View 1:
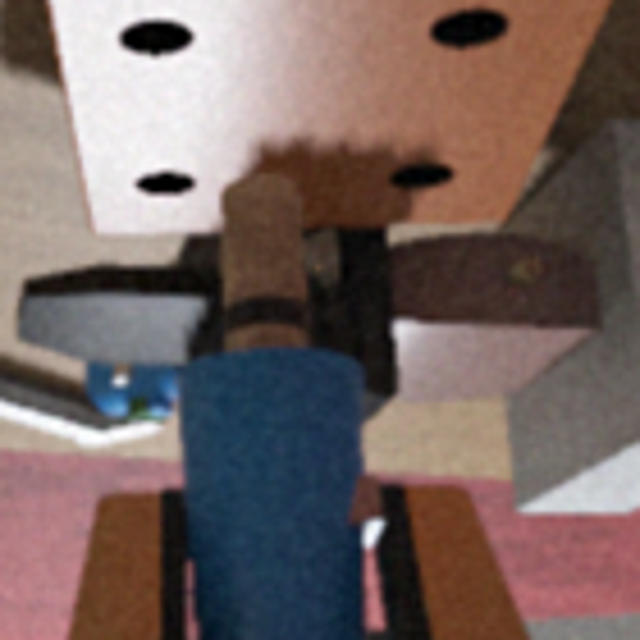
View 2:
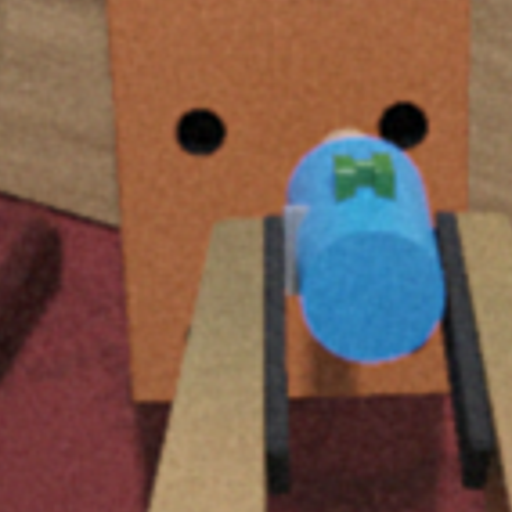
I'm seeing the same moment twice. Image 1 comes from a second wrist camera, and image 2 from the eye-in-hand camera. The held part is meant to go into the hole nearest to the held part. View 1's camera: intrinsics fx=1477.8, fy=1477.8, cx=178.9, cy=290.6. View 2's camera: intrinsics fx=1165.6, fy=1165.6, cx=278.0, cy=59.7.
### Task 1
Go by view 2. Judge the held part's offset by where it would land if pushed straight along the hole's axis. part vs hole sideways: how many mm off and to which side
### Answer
8.8 mm, left
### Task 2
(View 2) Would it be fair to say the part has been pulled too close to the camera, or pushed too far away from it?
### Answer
pulled
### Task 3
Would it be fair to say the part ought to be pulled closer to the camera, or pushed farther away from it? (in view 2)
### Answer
pushed
